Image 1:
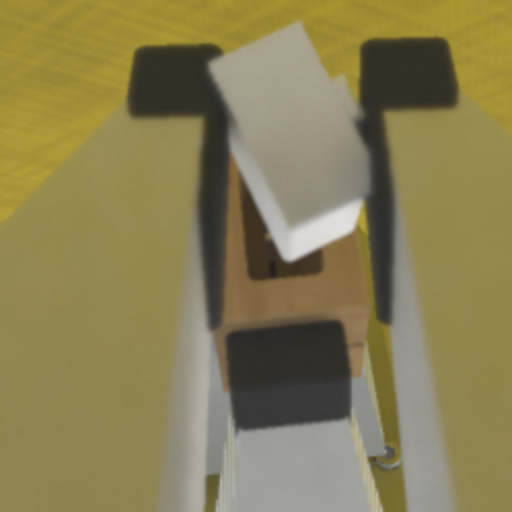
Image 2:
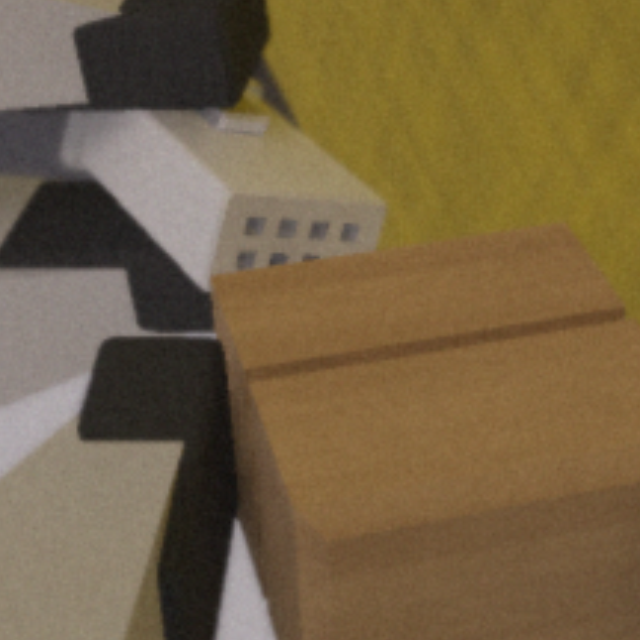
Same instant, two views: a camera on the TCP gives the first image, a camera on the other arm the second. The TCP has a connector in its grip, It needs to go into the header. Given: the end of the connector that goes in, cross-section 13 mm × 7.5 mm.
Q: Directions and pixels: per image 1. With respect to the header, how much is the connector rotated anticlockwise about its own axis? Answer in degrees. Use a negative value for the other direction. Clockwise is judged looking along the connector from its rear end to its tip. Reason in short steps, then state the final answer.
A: Across its tip, its midline runs from (255, 202) to (326, 168)
Matched to the header, that would run from (252, 189) to (329, 181)
So it's rolled about 20° anticlockwise
Final answer: 20
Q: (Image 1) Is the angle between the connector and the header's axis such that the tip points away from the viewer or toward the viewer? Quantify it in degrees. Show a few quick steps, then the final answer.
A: Tip at (291, 185)
20 mm back along its center line: (293, 133)
If it were straight, that would be at (288, 75)
The difference has a component of 54.4 px toward the viewer
At about 10.72 px/mm, that's 54.4 / 10.72 = 5.1 mm
Its rear end leans asin(5.1 / 20) = 15° that way, so its tip points away from the viewer
Final answer: away, 15°
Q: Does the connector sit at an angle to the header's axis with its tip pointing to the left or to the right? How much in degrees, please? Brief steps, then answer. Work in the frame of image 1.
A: Tip at (291, 185)
20 mm back along its center line: (293, 133)
If it were straight, that would be at (288, 75)
The difference has a component of 3.1 px to the right
At about 12.34 px/mm, that's 3.1 / 12.34 = 0.3 mm
Its rear end leans asin(0.3 / 20) = 1° that way, so its tip points to the left
Final answer: left, 1°
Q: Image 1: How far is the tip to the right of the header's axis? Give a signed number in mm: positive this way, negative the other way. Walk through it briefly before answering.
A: Tip at (291, 185), header at (279, 218)
Gap along the axis ≈ 13.5 mm
Pushed straight in, it lands at (292, 242)
Its miss has a component of 11.6 px to the right
Scale that way ≈ 9.42 px/mm
Offset = 11.6 / 9.42 = 1.2 mm
Final answer: 1.2
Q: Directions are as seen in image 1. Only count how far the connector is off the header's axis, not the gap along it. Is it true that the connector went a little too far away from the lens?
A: No
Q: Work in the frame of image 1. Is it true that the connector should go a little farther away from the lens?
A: Yes
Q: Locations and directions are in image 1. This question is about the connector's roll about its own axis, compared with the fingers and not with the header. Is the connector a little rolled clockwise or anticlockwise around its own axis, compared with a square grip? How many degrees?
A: anticlockwise, 24°
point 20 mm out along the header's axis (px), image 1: (276, 126)
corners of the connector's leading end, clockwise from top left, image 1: (227, 142), (296, 109), (356, 229), (285, 264)
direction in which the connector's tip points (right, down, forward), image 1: [-0.01, 0.31, 0.95]
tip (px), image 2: (298, 246)
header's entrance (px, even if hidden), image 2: (393, 359)
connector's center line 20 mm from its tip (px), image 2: (177, 135)
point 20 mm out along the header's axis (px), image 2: (319, 209)
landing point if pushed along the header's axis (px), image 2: (346, 353)
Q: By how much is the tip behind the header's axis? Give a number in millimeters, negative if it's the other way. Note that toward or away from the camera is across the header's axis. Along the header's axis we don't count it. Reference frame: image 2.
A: -1.9
